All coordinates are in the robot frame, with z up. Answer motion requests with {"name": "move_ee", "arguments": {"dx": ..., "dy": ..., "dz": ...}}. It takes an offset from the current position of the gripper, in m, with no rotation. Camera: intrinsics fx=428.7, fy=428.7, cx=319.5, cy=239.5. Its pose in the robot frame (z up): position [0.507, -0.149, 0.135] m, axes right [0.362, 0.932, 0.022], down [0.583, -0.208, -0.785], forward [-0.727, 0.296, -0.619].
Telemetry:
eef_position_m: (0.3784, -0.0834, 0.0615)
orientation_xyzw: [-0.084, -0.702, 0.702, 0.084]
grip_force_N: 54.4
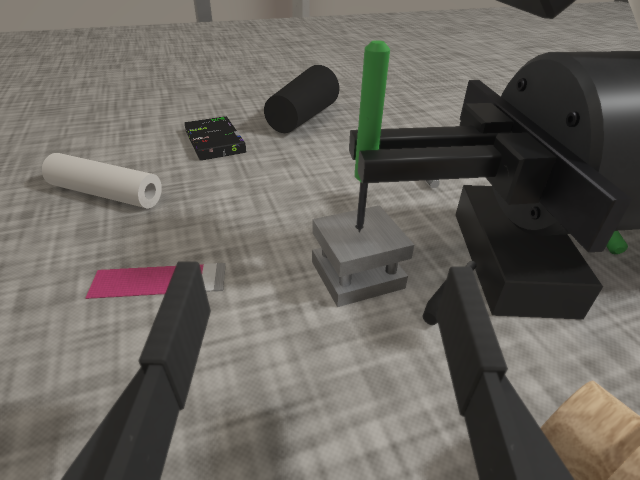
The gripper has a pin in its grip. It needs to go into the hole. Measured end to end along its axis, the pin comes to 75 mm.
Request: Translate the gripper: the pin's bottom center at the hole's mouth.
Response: {"name": "move_ee", "arguments": {"dx": -0.0041, "dy": 0.0019, "dz": -0.0005}}
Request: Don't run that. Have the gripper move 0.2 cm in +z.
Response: {"name": "move_ee", "arguments": {"dx": 0.0000, "dy": 0.0000, "dz": 0.0020}}
